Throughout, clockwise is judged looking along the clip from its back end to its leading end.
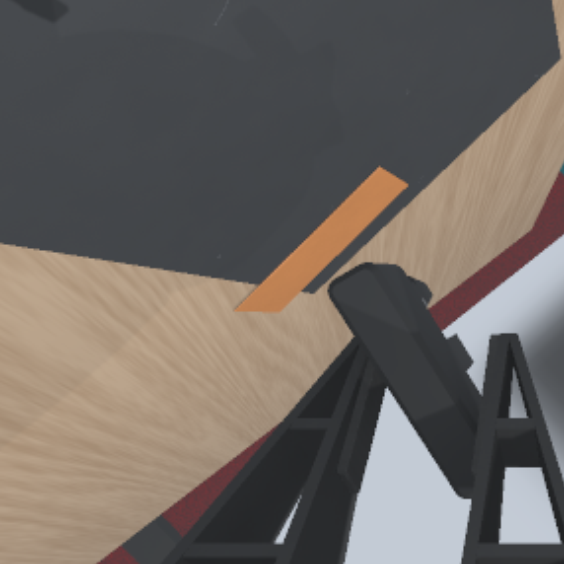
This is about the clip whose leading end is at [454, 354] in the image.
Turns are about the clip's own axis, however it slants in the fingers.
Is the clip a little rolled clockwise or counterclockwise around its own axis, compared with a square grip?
counterclockwise
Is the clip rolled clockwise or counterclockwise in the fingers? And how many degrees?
counterclockwise, 30°
